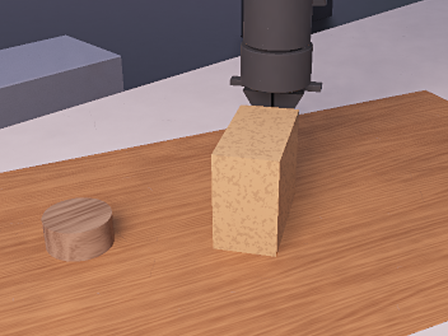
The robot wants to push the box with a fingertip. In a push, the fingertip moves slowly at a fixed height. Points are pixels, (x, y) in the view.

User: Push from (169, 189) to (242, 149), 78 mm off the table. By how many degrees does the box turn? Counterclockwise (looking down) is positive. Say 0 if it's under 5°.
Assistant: 0
